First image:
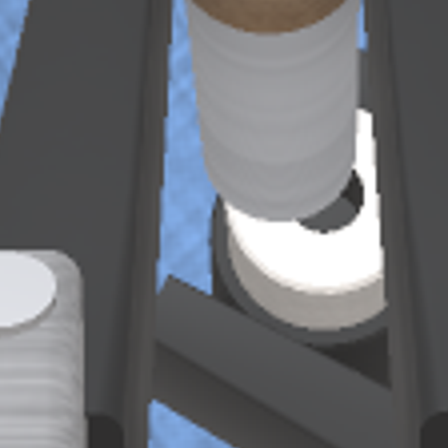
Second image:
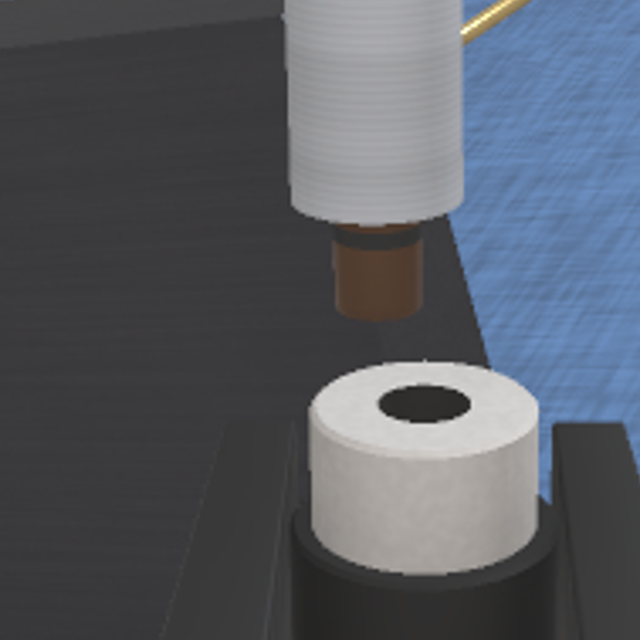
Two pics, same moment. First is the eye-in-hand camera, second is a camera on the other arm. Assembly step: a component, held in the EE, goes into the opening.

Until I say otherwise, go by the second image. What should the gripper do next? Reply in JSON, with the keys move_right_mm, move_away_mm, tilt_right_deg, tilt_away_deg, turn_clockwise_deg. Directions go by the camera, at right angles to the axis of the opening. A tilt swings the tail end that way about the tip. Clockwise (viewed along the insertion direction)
{"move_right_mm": 3.0, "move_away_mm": -2.2, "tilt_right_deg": 0, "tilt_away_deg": -1, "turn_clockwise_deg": 0}
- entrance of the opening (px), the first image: (324, 193)
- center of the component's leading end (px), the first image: (281, 185)
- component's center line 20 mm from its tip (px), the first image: (275, 72)
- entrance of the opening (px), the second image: (424, 403)
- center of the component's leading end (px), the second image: (378, 306)
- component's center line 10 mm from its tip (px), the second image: (376, 159)
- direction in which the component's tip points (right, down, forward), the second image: [0.01, 0.95, 0.32]
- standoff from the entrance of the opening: 6.0 mm
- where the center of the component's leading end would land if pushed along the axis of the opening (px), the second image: (379, 390)
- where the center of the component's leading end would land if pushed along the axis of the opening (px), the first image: (281, 215)
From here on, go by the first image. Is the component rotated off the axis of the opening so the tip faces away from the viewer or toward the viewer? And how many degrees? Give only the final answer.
0°
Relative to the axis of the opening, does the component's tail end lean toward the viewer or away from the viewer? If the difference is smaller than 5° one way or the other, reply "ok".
ok
